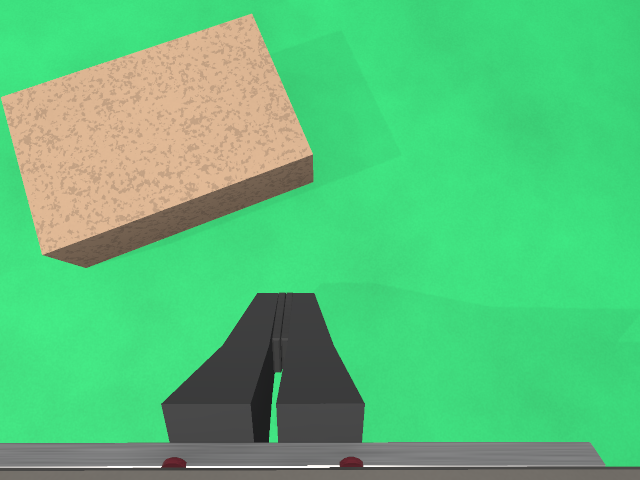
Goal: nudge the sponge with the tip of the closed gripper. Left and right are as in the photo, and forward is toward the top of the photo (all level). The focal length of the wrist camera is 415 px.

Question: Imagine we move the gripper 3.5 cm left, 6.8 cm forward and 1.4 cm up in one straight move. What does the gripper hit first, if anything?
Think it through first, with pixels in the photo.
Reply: Path of the gripper's tip: (286, 307) to (187, 109)
Height above the table: 1.2 cm to 2.5 cm
After 3.7 cm, a finger hits the sponge at (208, 195).
Answer: The sponge
